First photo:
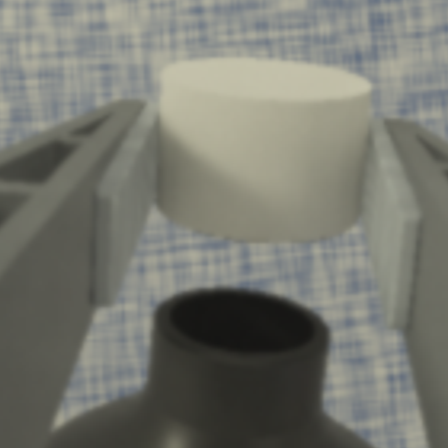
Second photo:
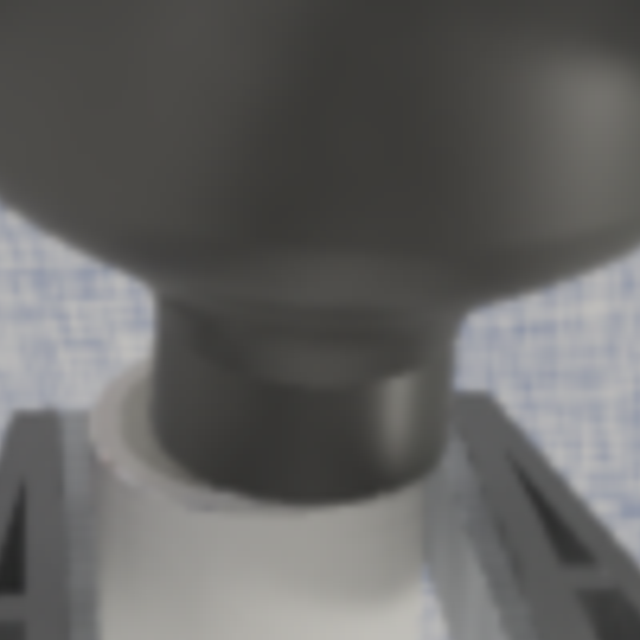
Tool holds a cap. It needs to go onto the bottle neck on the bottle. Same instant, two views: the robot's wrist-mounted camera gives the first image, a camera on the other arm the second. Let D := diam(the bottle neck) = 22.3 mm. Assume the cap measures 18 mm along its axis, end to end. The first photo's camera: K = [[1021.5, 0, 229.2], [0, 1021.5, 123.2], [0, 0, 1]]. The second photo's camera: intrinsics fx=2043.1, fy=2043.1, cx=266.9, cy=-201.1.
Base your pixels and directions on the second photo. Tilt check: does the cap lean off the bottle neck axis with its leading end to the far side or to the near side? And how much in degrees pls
far side, 1 degree

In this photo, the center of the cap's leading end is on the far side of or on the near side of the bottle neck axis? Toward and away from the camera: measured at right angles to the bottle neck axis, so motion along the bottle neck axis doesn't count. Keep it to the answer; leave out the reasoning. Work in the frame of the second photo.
far side

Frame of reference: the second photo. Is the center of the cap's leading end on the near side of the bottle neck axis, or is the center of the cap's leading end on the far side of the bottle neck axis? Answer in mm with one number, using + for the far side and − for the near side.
+16.4
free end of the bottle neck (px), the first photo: (242, 320)
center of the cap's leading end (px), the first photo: (257, 208)
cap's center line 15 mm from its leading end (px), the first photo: (264, 102)
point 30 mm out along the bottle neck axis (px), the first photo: (269, 83)
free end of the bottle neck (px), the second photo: (298, 424)
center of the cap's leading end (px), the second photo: (258, 416)
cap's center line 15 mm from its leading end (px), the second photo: (255, 577)
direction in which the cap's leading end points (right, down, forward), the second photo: [0.02, -0.97, -0.23]
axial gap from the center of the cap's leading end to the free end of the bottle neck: 9.4 mm
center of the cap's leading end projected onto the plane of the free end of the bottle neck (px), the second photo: (266, 313)
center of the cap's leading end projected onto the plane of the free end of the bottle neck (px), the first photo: (249, 272)
